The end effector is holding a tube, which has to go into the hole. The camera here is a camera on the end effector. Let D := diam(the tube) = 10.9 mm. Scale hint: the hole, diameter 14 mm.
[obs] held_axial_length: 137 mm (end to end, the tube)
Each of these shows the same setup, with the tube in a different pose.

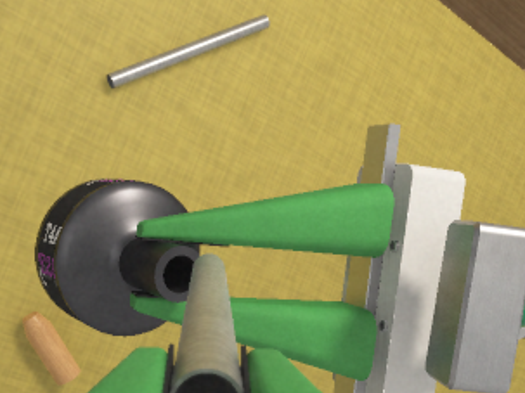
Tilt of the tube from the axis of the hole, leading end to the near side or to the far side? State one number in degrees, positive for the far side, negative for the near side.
30
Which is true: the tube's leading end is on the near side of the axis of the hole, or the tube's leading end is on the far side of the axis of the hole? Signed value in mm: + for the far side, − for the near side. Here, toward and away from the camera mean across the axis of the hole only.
-1
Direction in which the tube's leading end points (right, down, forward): [-0.02, -0.15, 0.99]
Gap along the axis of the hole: 20 mm

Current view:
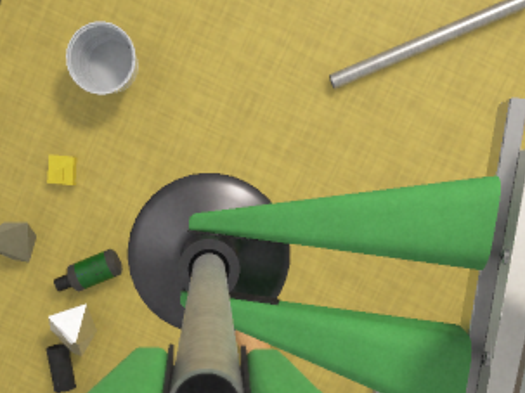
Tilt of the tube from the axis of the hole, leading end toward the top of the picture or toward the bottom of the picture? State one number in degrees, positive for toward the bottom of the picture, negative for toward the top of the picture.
0
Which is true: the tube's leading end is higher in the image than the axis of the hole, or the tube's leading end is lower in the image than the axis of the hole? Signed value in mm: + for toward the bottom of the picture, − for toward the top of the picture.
0
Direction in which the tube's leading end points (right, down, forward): [-0.02, -0.15, 0.99]
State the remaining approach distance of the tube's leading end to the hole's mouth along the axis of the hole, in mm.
Hard to tell when looking along the axis: probably 0 to 6 mm. A look from the side would settle it.
